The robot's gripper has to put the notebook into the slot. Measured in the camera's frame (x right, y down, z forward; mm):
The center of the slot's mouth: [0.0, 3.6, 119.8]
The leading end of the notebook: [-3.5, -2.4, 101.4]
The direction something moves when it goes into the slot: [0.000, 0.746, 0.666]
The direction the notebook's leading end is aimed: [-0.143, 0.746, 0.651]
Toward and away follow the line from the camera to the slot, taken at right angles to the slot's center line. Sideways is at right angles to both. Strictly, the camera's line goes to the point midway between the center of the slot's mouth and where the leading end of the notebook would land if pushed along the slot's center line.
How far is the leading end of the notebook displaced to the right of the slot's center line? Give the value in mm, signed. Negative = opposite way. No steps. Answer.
-3.7
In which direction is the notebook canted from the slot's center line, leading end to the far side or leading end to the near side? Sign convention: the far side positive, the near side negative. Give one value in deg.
0
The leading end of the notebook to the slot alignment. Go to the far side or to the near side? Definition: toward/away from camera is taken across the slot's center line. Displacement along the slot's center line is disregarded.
far side
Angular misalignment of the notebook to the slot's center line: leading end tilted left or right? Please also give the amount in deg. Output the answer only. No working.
left, 8 degrees
